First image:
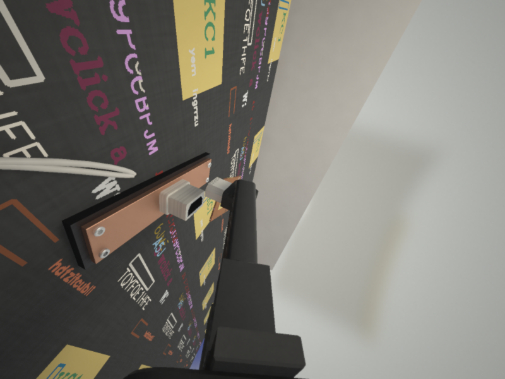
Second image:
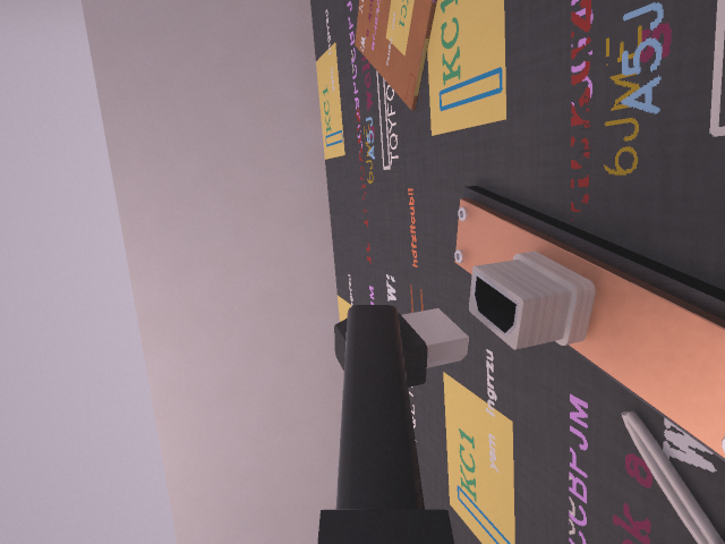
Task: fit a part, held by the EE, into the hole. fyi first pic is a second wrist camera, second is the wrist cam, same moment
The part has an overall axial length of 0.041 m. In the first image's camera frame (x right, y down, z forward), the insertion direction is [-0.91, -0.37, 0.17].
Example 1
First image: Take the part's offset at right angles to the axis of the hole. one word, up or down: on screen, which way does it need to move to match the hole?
down
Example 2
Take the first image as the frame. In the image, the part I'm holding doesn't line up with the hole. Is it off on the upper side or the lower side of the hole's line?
upper
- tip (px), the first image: (211,185)
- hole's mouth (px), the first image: (195,205)
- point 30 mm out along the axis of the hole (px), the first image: (225,218)
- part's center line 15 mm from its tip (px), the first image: (226,191)
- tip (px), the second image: (452,335)
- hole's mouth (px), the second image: (493,305)
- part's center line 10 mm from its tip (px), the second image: (427,340)
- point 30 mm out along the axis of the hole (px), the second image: (410,321)
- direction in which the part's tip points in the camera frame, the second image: [0.94, -0.14, 0.31]
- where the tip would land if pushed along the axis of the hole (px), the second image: (467,332)
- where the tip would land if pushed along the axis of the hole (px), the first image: (205,183)
